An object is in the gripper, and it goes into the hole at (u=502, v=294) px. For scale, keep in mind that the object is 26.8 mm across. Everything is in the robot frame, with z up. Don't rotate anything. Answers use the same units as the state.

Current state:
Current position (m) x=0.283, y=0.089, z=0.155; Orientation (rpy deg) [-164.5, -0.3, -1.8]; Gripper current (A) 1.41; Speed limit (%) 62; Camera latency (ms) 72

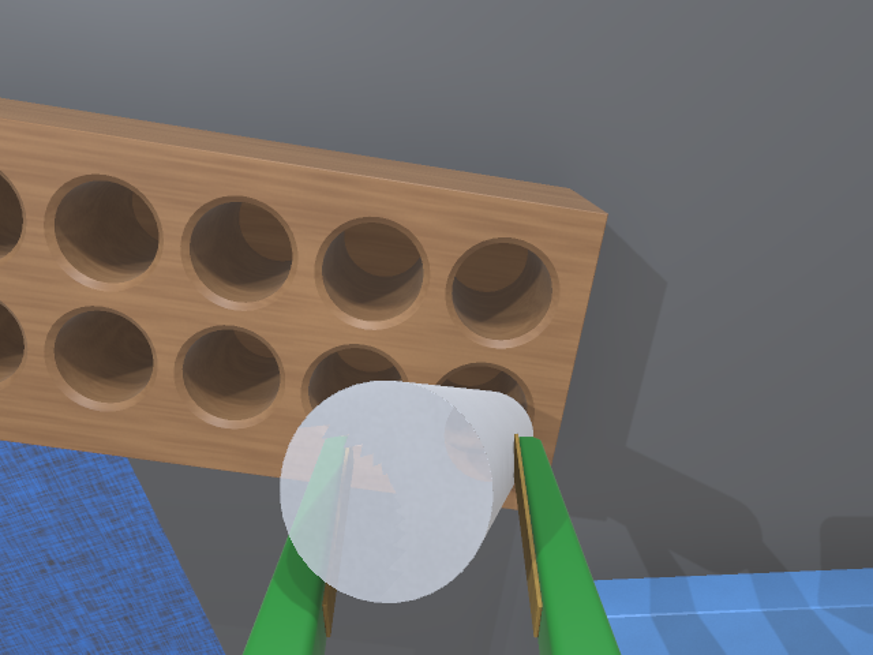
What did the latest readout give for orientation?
[-164.5, -0.3, -1.8]
